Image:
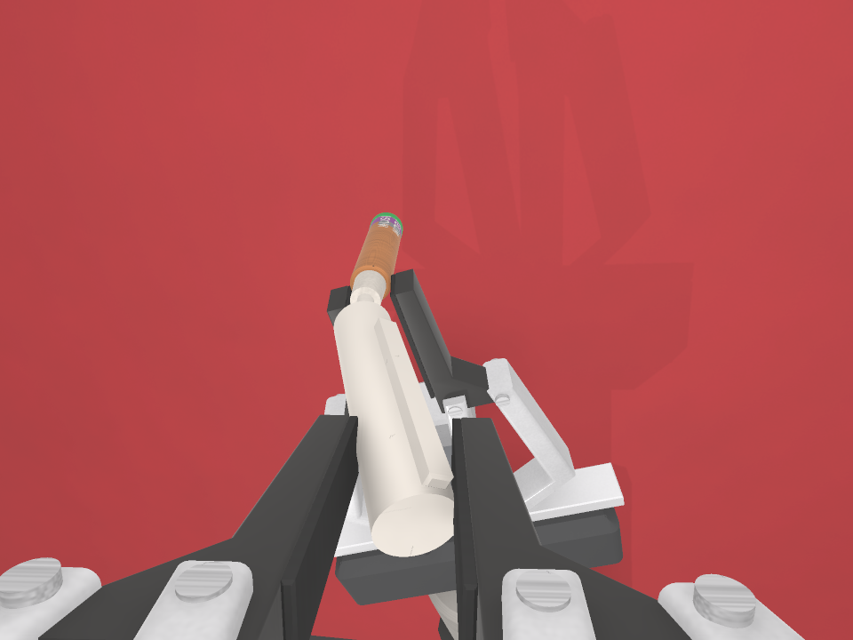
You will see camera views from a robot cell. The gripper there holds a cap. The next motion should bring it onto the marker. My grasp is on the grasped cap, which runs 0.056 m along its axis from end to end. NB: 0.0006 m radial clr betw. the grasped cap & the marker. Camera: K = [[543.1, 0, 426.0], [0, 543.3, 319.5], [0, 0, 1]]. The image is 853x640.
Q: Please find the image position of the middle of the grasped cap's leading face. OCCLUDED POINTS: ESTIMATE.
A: [362, 325]
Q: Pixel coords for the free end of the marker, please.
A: [362, 313]
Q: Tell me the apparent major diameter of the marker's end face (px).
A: 11 px
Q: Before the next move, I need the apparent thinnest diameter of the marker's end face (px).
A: 9 px
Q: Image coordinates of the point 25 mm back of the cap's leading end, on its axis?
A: [380, 393]
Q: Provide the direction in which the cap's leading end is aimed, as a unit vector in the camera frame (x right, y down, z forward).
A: [-0.24, -0.50, 0.83]
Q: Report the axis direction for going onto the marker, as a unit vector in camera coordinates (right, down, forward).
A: [0.02, -0.46, 0.89]
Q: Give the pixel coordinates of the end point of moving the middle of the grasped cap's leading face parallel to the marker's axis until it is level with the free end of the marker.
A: [368, 304]
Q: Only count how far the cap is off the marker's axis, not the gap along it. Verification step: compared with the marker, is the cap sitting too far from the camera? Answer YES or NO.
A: NO
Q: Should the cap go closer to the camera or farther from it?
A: Farther
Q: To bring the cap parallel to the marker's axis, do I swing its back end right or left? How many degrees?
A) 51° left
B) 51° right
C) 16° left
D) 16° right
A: C
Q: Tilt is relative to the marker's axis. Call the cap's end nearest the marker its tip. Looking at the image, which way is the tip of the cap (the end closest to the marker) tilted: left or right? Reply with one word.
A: left
